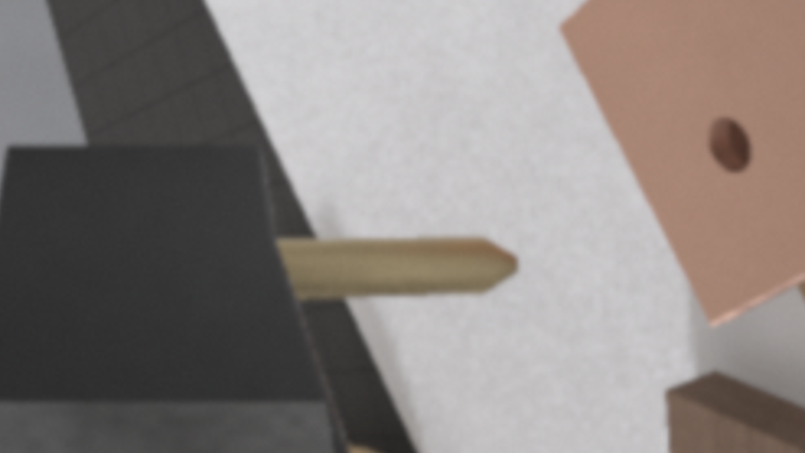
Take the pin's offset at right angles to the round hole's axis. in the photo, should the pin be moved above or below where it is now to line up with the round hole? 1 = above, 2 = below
1
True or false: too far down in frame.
True
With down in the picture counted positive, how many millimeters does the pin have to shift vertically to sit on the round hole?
-5 mm
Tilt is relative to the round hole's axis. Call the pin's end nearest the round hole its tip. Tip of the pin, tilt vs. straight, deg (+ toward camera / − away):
8°
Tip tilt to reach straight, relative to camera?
8° away from the camera.
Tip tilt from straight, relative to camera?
8° toward the camera.
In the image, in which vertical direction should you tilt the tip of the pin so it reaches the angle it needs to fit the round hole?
Up
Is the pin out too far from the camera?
Yes
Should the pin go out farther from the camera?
No
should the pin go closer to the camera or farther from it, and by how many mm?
closer to the camera, 3 mm
